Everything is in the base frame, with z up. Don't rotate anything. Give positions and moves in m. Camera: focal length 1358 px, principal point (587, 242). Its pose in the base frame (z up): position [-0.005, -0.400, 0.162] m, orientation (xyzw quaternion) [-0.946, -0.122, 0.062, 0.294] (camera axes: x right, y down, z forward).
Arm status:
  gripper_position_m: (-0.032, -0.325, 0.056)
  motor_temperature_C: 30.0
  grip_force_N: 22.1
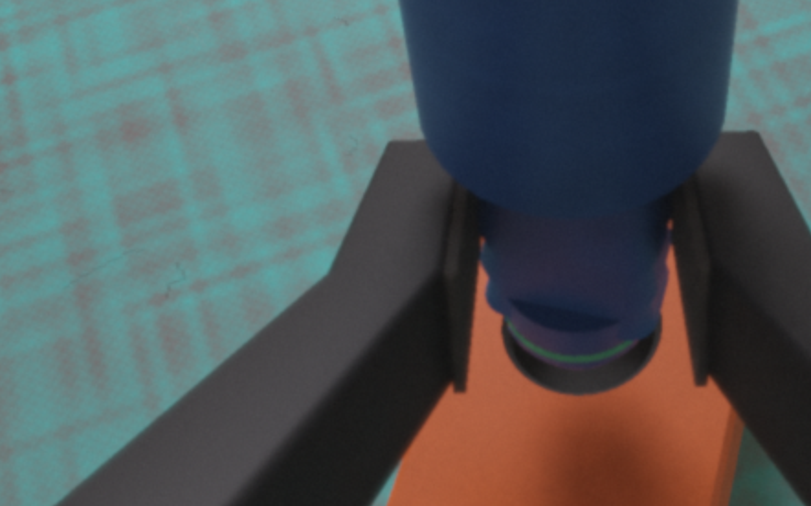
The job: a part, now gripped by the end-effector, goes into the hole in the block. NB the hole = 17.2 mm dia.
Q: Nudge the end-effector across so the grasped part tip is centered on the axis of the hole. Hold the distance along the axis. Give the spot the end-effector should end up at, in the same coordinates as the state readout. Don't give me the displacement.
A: (-0.033, -0.320, 0.056)
